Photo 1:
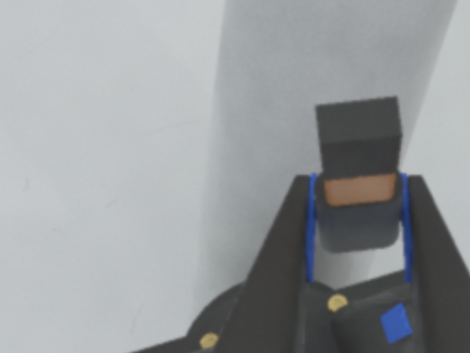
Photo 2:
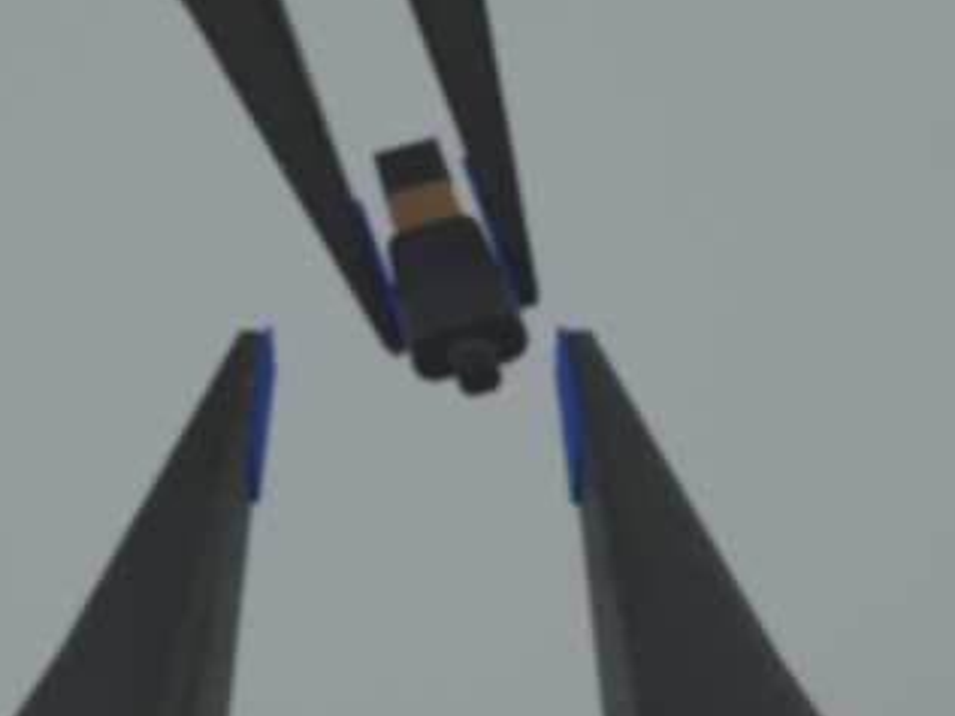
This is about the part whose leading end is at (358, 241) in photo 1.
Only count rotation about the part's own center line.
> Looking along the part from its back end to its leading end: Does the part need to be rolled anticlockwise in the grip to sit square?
No
